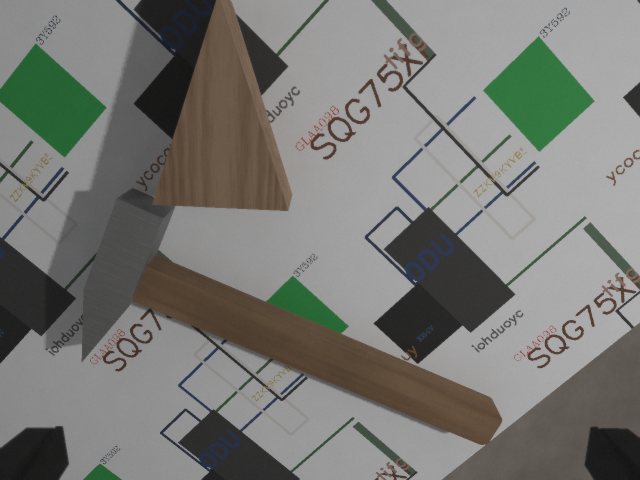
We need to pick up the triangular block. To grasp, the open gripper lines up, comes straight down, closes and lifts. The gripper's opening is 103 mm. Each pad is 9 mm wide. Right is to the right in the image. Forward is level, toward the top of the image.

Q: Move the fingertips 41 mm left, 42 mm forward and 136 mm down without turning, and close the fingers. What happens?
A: The fingers miss it, and close on air.
